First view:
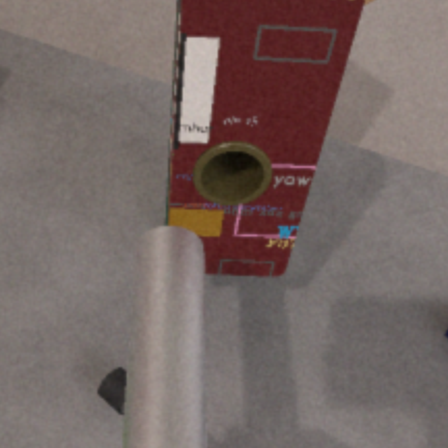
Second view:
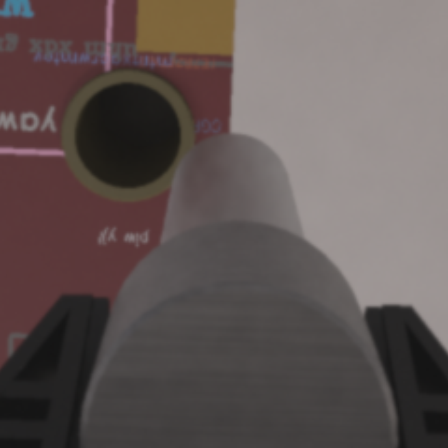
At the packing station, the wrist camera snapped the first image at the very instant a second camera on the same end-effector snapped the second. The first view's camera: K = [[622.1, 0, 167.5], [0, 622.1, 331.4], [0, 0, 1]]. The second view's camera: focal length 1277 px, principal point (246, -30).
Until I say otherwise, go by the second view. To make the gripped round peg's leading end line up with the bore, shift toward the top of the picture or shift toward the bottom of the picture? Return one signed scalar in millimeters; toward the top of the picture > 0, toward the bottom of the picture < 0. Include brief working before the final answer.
Tip at (231, 192), bore at (127, 135)
Gap along the axis ≈ 33.0 mm
Pushed straight in, it lands at (230, 153)
Its miss has a component of 18.0 px toward the bottom of the picture
Scale that way ≈ 5.68 px/mm
Offset = 18.0 / 5.68 = 3.2 mm
Answer: 3.2
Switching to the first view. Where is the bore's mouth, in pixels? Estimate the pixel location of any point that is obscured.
(232, 176)
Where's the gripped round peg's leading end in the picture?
(169, 250)
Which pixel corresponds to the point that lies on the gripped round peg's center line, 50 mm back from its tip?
(165, 421)
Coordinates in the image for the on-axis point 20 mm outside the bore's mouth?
(235, 224)
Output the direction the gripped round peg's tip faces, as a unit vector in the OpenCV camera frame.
[0.02, -0.81, 0.59]
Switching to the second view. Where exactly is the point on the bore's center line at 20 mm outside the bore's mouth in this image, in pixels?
(118, 155)
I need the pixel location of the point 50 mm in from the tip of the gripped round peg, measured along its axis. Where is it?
(234, 285)
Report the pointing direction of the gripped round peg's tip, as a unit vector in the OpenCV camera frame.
[-0.02, -0.03, 1.00]
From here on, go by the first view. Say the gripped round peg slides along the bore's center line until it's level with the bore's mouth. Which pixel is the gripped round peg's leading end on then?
(171, 167)
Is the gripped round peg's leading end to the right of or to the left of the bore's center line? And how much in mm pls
left, 17.7 mm
